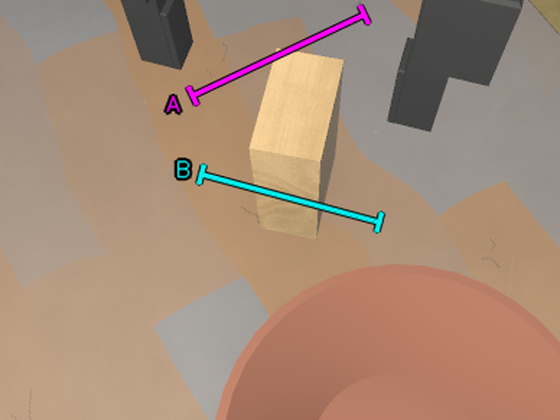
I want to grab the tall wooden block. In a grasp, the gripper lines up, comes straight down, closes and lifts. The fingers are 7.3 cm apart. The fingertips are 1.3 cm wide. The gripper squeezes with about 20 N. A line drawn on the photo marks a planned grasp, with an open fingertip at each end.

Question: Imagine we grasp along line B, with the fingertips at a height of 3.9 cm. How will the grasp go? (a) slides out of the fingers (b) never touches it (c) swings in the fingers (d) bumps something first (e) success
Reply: e
